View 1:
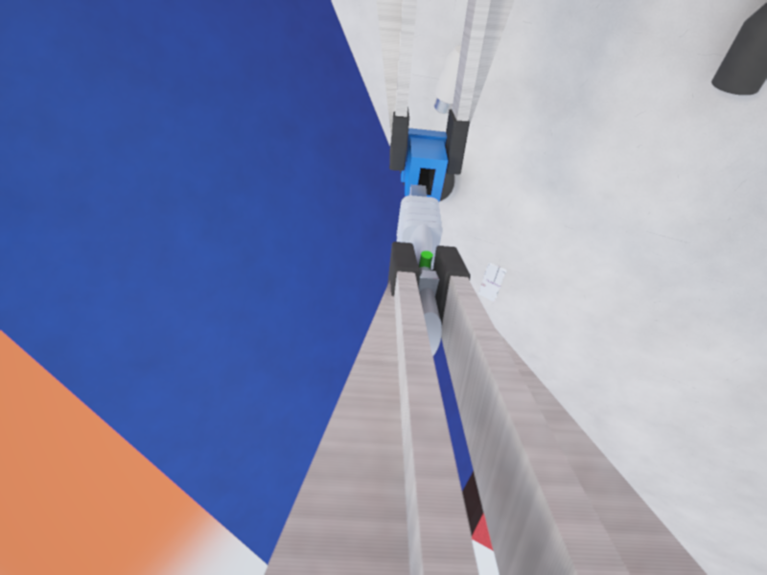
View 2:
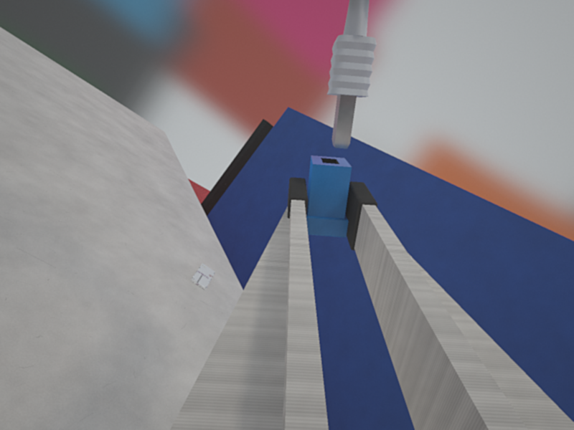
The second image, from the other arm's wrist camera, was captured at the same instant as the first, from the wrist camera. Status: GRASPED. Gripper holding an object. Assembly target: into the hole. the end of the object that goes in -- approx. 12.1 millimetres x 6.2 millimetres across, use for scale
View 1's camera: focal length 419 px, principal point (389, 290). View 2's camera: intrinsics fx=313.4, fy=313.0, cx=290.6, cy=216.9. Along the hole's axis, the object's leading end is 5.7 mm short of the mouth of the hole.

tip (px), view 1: (416, 195)
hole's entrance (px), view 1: (425, 181)
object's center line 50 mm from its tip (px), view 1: (420, 266)
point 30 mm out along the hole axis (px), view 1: (429, 218)
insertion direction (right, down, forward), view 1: [0.01, -0.66, 0.75]
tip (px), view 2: (339, 146)
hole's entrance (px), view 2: (329, 160)
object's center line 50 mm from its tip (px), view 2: (357, 11)
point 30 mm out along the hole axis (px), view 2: (338, 84)
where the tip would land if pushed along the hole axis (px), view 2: (338, 160)
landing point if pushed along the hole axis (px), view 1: (415, 189)

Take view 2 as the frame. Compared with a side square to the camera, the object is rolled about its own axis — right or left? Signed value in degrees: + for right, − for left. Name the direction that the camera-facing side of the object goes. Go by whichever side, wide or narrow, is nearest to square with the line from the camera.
8

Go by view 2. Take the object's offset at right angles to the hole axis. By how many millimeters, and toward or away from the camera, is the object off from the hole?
4.4 mm away from the camera.

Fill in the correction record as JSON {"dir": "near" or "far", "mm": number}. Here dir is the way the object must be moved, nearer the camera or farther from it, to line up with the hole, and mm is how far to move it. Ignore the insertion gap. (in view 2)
{"dir": "near", "mm": 4.4}

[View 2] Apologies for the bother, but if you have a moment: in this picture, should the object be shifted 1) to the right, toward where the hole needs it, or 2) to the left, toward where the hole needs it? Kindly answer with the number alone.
2

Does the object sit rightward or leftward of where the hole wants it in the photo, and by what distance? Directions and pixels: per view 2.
Rightward, 3.4 mm

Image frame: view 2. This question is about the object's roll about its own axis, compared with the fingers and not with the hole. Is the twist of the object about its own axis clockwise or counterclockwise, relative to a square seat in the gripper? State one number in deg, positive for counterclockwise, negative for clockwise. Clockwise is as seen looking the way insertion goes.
0

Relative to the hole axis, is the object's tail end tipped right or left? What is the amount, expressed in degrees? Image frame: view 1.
0°
